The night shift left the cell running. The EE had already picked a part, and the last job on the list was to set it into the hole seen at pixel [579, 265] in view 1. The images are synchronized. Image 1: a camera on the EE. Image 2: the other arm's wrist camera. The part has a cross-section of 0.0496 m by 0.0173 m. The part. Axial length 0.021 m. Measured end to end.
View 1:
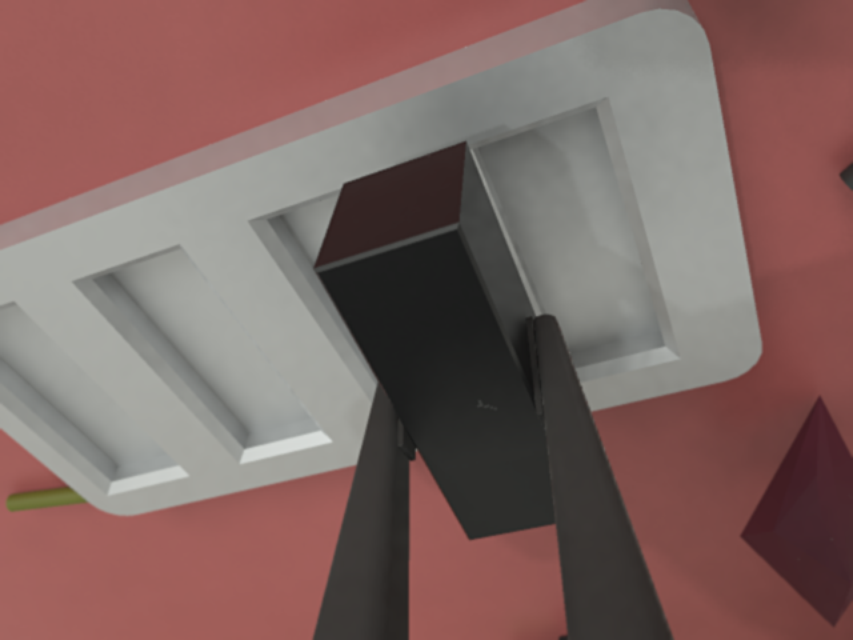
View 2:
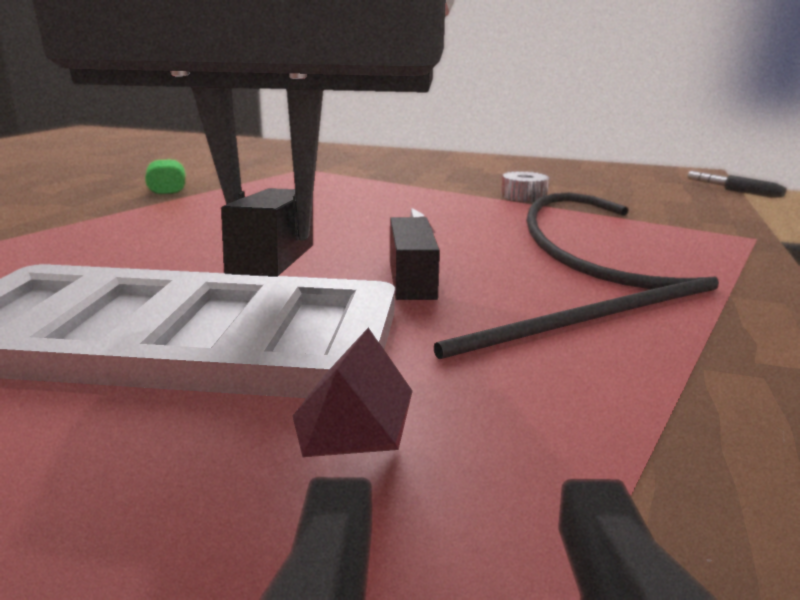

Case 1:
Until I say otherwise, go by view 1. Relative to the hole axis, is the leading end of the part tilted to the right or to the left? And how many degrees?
1° right
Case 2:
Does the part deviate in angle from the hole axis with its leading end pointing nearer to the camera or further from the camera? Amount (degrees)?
6° further
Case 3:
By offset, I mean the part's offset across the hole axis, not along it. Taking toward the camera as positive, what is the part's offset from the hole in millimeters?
7.1 mm
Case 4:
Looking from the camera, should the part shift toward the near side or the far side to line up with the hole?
Far side
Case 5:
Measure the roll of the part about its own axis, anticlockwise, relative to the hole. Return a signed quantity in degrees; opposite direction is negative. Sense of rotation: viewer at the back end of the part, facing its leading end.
0
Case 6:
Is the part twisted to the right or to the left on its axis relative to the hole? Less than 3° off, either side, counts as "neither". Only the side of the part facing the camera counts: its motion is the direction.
neither
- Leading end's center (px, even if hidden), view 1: (470, 308)
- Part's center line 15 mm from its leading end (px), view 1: (466, 375)
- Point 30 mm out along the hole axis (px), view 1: (603, 402)
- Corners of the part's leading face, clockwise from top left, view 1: (347, 183), (464, 143), (571, 411), (474, 433)
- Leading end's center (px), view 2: (273, 259)
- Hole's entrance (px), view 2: (310, 316)
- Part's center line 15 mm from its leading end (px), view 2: (272, 216)
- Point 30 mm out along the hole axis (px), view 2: (307, 231)
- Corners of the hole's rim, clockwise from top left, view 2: (301, 288), (350, 291), (322, 351), (261, 348)
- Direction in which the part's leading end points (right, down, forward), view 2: [-0.03, 0.96, 0.28]
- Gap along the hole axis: 16.2 mm
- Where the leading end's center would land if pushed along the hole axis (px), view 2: (275, 302)
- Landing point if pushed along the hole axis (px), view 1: (470, 241)
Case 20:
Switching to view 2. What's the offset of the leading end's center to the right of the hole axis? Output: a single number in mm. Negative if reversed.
-11.7
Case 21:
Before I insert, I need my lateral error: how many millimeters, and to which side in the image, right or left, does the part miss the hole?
11.7 mm, left
